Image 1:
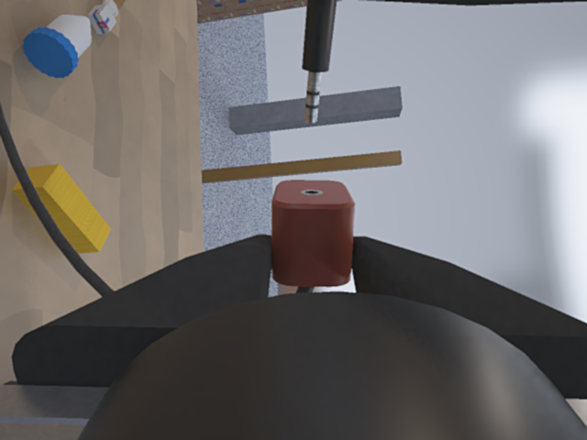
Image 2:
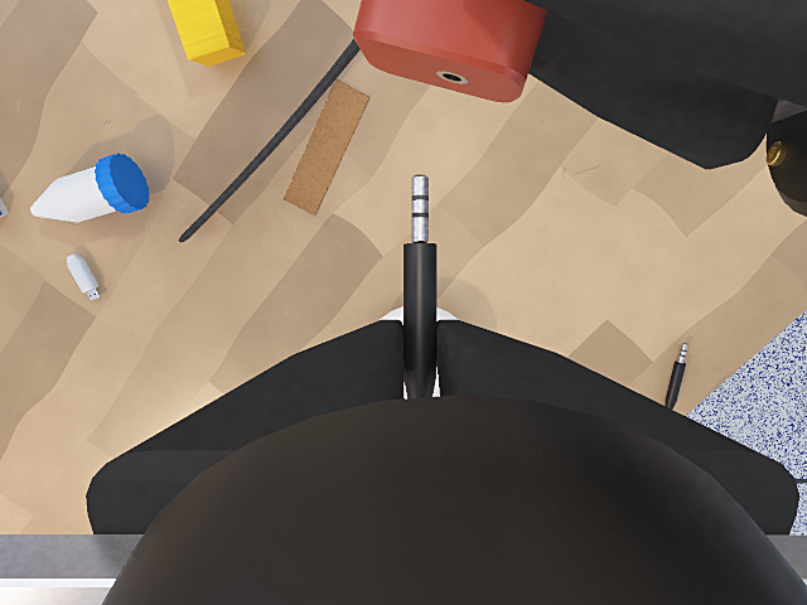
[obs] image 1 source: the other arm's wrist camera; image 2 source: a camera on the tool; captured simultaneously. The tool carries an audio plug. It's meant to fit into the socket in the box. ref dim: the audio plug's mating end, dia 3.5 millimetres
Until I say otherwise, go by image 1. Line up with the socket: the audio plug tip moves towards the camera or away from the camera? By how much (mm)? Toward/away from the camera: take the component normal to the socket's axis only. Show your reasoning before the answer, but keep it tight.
Image 1: tip at x=310, y=122, socket at x=311, y=192
Image 2: tip at x=420, y=175, socket at x=452, y=77
Let g be the gap along the axis, d the offset away from image 1's camera, and s the offset to the right in image 1
s ≈ -0.9 mm
In image 1 it looks 19.4 mm out along the axis: 0.97 g + 0.23 d = 19.4
In image 2 it looks -0.7 mm across the axis (right is positive): -1.0 d - 0.09 s = -0.7
Solving: g = 19.8 mm, d = 0.8 mm
Answer: Towards, 0.8 mm

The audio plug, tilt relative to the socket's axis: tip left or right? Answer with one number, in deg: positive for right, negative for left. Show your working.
Tip at x=310, y=122
20 mm back along its center line: x=317, y=43
If it were straight, that would be at x=312, y=43
The difference has a component of 5.7 px right
At about 3.94 px/mm, that's 5.7 / 3.94 = 1.4 mm
Its rear end leans asin(1.4 / 20) = 4° that way, so its tip points left
Answer: -4

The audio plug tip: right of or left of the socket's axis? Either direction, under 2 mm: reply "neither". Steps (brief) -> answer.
Tip at x=310, y=122, socket at x=311, y=192
Gap along the axis ≈ 19.7 mm
Pushed straight in, it lands at x=308, y=191
Its miss has a component of 3.2 px left
Scale that way ≈ 3.44 px/mm
Offset = 3.2 / 3.44 = 0.9 mm
Answer: neither

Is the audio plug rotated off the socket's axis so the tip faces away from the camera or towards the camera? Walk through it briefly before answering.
If it were straight, the audio plug would be seen about 87° from end-on
It's seen about 71° from end-on
Its rear end leans 87 - 71 = 16° towards the camera, so its tip points away from the camera
Answer: Away

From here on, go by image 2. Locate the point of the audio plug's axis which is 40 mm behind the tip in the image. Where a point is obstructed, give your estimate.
x=419, y=368

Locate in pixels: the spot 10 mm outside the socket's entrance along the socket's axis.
x=437, y=128

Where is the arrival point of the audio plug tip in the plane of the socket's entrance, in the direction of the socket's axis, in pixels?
x=448, y=77

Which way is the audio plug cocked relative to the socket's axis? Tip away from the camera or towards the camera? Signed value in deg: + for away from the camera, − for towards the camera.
6

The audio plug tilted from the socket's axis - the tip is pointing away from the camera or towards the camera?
Away
